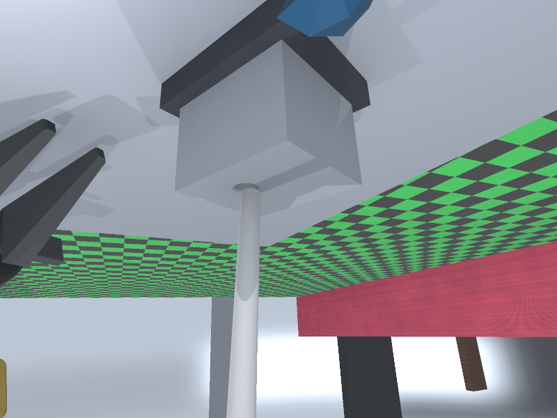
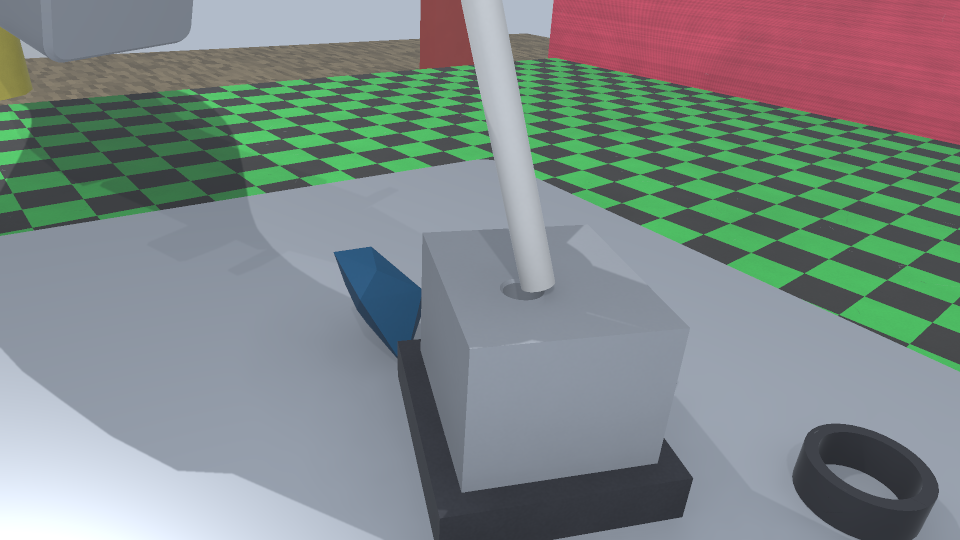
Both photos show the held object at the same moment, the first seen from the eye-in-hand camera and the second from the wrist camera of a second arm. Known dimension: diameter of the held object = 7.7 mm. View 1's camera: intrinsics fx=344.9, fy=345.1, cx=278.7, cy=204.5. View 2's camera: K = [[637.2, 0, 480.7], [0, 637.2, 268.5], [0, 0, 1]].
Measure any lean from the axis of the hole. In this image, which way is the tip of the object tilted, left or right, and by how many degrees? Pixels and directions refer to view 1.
Right, 3 degrees
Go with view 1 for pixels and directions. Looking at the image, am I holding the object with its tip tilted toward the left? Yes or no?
No
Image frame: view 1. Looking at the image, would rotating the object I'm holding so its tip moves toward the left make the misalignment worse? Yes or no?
No
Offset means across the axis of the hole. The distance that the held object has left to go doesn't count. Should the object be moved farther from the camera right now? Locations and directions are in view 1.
No
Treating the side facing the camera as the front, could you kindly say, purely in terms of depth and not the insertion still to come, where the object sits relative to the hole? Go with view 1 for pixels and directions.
Behind it
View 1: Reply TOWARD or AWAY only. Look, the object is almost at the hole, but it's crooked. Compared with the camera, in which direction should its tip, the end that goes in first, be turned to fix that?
TOWARD
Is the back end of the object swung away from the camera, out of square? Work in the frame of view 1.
No
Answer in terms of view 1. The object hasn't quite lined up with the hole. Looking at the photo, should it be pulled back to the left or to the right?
It should be pulled back to the left.
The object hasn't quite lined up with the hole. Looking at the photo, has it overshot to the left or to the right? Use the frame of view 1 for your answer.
It has overshot to the right.
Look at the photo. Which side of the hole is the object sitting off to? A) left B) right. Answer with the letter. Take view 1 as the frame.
B
